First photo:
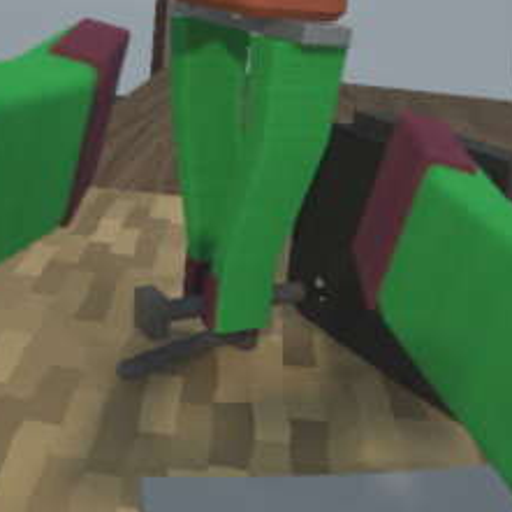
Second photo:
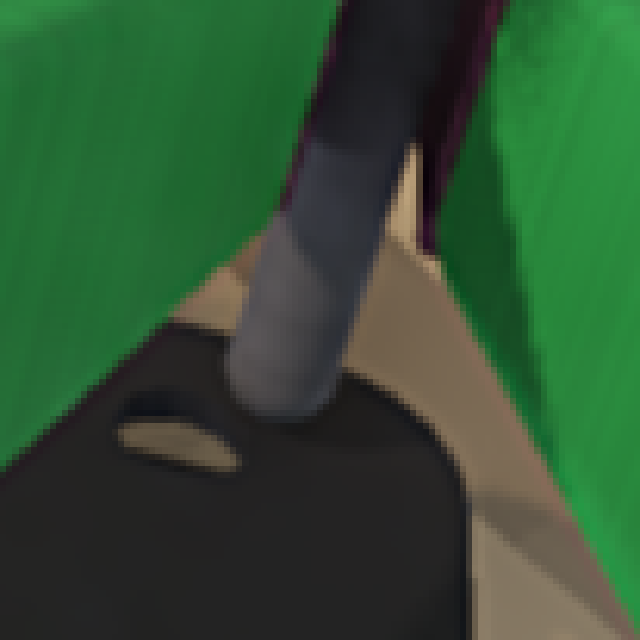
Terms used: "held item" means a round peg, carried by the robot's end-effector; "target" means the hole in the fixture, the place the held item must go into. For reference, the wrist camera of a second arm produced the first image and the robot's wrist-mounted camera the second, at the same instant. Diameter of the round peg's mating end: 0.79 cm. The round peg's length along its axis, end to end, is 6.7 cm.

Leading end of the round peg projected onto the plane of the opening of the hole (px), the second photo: (262, 430)

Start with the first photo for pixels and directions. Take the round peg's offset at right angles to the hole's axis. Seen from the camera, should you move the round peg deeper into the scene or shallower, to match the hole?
Shallower

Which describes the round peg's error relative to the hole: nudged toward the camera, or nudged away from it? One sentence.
It's nudged away from the camera.
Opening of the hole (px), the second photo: (183, 429)
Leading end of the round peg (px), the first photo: (304, 290)
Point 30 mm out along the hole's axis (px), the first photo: (248, 299)
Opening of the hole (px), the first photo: (317, 289)
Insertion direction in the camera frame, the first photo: [0.85, -0.01, 0.53]
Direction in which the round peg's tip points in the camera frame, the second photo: [-0.30, 0.92, 0.26]
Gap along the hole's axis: 0.0016 m
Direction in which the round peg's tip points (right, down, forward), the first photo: [0.86, -0.02, 0.52]
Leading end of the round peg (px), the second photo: (268, 410)
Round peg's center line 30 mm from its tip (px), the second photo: (390, 27)
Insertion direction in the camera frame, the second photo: [-0.29, 0.92, 0.27]
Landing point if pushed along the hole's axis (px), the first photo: (308, 289)
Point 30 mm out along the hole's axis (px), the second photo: (298, 41)
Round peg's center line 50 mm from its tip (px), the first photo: (185, 308)
